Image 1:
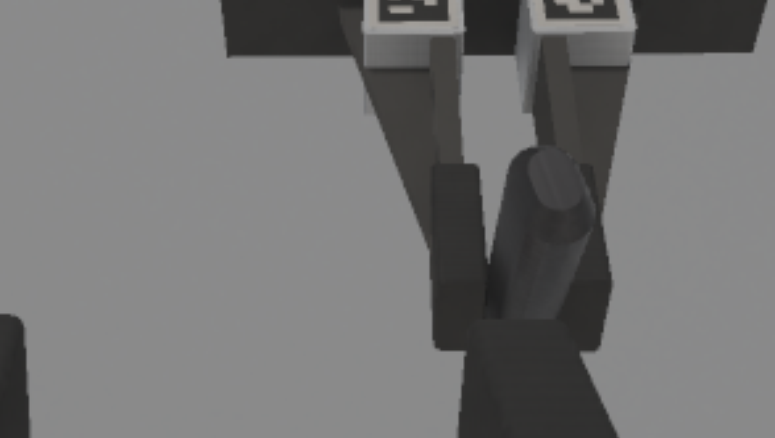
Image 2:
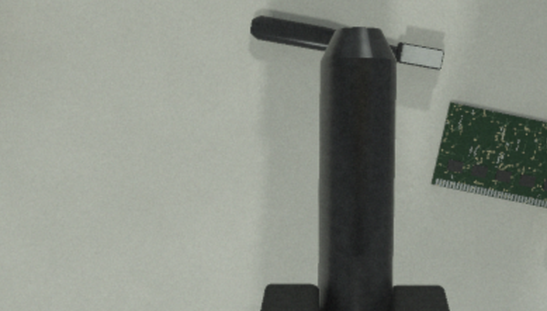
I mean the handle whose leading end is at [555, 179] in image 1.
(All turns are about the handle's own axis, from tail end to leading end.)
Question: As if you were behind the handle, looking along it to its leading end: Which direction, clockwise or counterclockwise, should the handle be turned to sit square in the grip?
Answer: counterclockwise
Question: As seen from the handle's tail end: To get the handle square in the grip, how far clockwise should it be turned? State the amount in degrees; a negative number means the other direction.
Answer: -16
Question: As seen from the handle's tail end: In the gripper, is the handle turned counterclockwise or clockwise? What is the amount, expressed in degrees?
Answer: 16° clockwise
